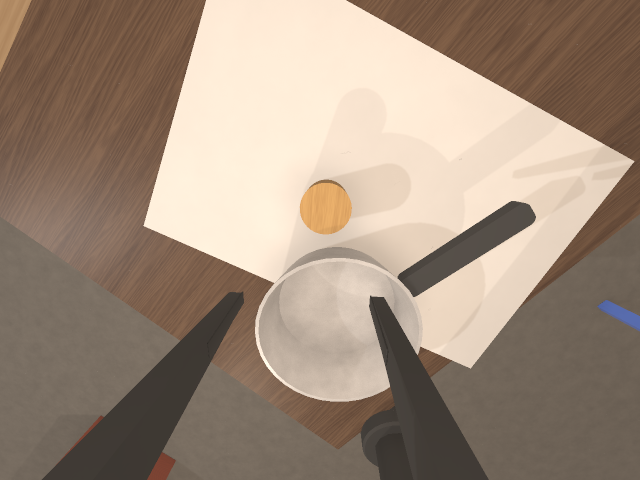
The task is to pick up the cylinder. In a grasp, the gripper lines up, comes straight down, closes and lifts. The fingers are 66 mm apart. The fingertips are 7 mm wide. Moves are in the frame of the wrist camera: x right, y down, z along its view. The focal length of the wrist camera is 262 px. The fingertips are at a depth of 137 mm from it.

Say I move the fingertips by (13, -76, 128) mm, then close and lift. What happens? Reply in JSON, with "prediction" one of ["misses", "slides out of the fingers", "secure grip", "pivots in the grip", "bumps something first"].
{"prediction": "secure grip"}

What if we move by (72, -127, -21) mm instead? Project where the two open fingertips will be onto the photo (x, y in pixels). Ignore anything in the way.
(390, 22) and (541, 22)

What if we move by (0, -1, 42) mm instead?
(261, 282) and (357, 285)
